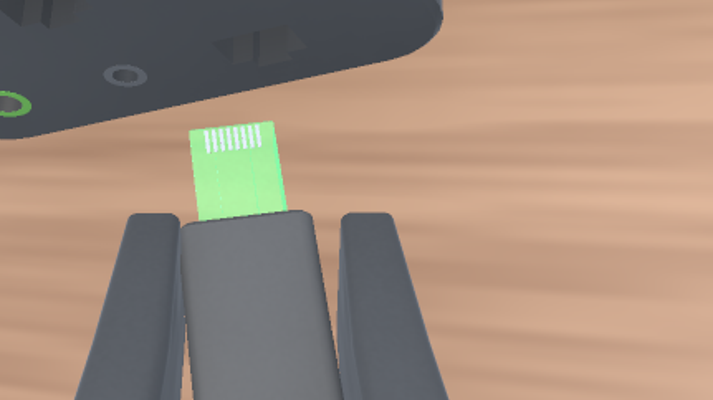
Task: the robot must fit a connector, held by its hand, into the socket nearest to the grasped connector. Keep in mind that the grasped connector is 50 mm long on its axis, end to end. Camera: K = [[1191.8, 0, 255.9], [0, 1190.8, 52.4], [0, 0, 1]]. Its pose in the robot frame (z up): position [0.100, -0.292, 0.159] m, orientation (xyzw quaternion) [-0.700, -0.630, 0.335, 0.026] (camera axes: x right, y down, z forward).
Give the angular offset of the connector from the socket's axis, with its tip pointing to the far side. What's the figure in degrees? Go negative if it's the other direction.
+5

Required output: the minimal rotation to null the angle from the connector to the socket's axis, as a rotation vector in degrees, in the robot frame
[0, 0, -9]

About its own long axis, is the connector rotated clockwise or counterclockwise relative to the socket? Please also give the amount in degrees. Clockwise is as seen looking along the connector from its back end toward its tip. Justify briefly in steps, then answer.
Across its tip, its midline runs from (190, 141) to (272, 132)
Matched to the socket, that would run from (195, 150) to (268, 123)
So it's rolled about 26° clockwise
Answer: Clockwise, 26°

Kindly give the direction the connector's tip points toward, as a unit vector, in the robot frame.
[-0.99, -0.16, 0.00]

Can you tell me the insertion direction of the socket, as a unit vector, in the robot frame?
[-1.00, 0.00, 0.00]

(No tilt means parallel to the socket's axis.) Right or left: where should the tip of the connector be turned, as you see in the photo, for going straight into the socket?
right

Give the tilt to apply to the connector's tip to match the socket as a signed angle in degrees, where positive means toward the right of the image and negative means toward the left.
+8°

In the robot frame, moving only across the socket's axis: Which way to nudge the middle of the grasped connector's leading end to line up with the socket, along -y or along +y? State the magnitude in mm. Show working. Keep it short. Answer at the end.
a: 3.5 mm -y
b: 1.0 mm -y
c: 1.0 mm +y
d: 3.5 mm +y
Move right ≈ 3.6 mm, along [0.00, 0.89, -0.45]
Move to the far side ≈ -0.6 mm, along [0.00, -0.45, -0.89]
y: 3.6 × 0.89 + -0.6 × -0.45 = 3.5 mm
Answer: d
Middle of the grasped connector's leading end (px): (231, 136)
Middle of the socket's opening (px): (259, 45)
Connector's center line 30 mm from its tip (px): (259, 342)
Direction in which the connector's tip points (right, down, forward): [-0.13, -0.82, 0.56]
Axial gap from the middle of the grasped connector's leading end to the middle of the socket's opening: 14.6 mm
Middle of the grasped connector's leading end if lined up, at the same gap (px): (257, 135)
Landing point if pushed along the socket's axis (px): (234, 46)
